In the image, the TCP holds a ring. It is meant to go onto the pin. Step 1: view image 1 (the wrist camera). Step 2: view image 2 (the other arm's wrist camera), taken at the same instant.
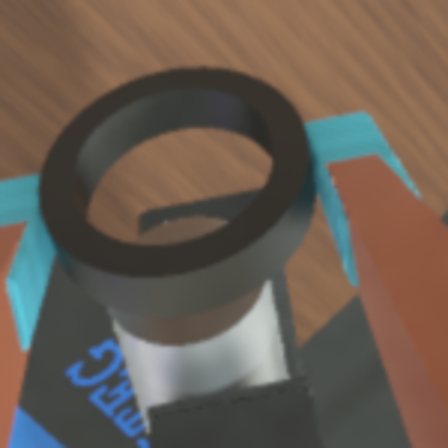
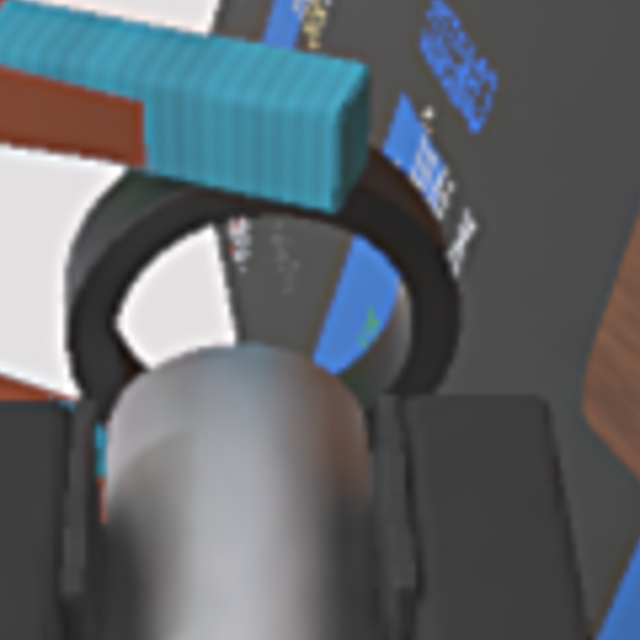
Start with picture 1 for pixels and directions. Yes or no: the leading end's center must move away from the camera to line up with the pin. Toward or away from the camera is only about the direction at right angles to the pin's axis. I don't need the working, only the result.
no

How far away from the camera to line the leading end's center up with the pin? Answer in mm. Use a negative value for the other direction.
-2.2

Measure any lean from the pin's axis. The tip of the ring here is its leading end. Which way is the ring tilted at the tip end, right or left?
Right

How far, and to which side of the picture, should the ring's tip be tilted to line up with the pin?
2° to the left

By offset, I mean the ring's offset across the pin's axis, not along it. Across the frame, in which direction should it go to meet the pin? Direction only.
left

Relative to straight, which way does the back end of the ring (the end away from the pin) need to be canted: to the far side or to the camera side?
Far side

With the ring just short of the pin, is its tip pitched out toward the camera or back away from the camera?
Back away from the camera
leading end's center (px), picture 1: x=184, y=200
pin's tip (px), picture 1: x=186, y=277
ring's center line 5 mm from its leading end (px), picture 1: x=176, y=175
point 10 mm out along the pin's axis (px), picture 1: x=172, y=223
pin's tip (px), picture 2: x=237, y=442
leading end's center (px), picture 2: x=264, y=339
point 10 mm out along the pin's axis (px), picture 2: x=237, y=366
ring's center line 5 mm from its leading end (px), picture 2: x=259, y=305
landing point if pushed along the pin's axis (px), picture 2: x=266, y=425
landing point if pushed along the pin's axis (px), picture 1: x=198, y=261
